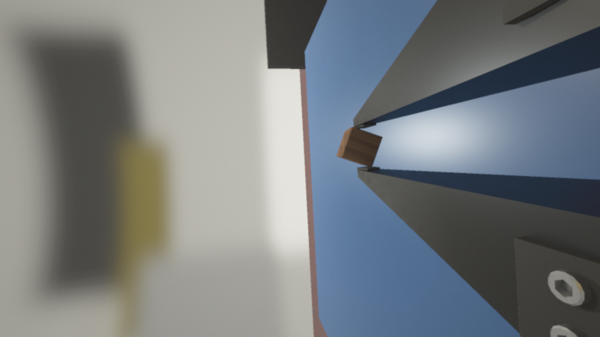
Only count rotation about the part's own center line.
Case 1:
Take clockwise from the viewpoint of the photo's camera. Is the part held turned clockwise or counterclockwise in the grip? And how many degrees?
Clockwise, 24°

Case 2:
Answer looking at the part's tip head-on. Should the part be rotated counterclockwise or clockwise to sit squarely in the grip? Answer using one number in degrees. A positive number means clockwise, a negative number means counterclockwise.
24

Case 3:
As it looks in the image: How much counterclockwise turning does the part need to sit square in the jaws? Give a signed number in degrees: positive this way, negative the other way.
24
